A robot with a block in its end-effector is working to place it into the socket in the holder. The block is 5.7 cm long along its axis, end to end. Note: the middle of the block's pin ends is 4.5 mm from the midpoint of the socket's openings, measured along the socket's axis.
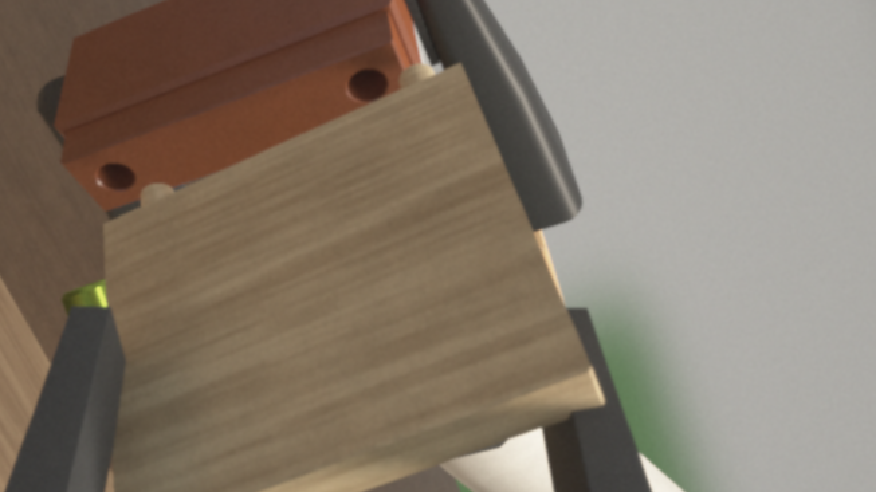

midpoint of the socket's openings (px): [236, 133]
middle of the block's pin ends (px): [282, 135]
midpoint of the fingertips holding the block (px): [330, 340]
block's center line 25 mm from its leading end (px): [309, 260]
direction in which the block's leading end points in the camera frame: [-0.19, -0.78, 0.60]
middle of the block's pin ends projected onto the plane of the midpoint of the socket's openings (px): [281, 116]
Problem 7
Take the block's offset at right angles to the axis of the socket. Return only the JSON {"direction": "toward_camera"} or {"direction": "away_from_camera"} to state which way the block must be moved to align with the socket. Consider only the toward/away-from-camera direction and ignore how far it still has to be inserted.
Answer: {"direction": "away_from_camera"}
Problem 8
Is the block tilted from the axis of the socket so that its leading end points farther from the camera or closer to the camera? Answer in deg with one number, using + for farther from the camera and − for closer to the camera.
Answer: -3
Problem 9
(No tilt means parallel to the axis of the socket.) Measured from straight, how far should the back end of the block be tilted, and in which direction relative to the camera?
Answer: 3°, toward the camera
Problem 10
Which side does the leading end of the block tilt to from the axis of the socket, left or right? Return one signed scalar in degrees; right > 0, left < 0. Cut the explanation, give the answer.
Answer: -7
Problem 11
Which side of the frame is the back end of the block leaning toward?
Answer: Right
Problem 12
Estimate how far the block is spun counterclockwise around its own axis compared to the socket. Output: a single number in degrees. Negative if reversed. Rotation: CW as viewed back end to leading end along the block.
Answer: +2
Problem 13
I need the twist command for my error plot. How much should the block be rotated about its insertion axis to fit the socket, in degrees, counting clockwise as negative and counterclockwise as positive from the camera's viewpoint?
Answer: -2°
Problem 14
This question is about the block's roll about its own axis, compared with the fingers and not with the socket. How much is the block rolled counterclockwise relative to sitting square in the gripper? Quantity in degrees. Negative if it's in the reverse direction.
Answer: +23
